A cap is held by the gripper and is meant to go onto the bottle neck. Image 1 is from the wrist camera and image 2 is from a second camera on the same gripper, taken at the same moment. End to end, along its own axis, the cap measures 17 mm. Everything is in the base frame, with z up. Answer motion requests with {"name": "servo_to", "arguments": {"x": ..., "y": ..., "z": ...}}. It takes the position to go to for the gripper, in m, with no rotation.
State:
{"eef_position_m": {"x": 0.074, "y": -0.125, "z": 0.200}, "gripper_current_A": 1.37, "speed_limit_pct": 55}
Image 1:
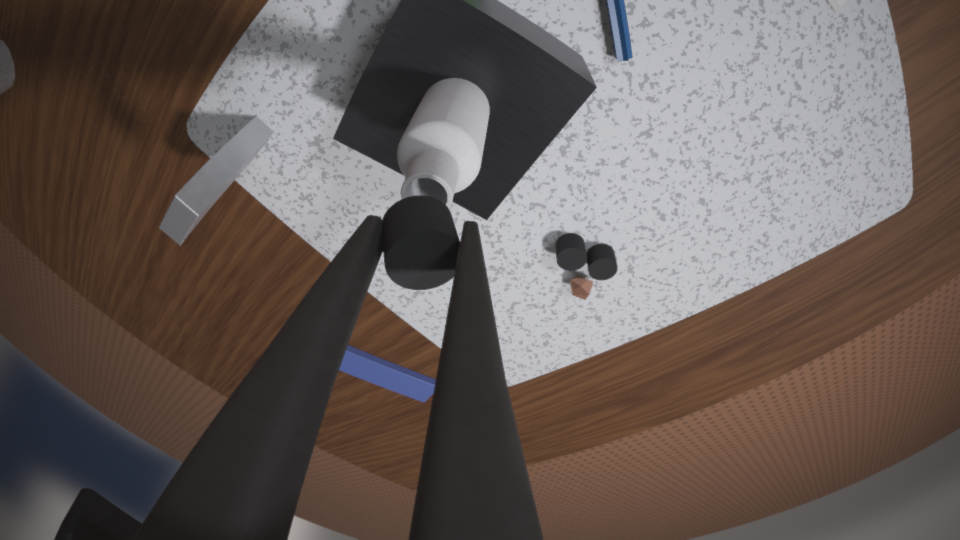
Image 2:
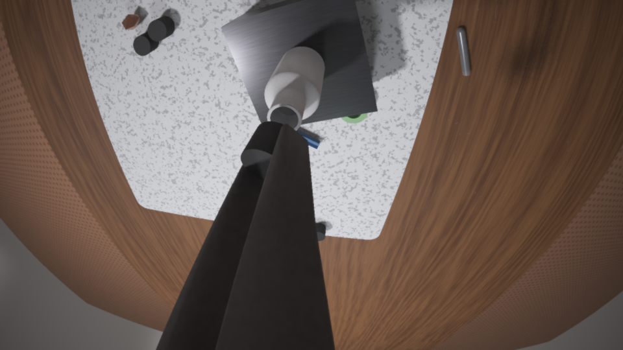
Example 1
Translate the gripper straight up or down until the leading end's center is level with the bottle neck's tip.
{"name": "servo_to", "arguments": {"x": 0.074, "y": -0.125, "z": 0.183}}

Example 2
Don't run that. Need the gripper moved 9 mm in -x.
{"name": "servo_to", "arguments": {"x": 0.065, "y": -0.125, "z": 0.200}}

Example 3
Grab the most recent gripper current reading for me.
1.37 A
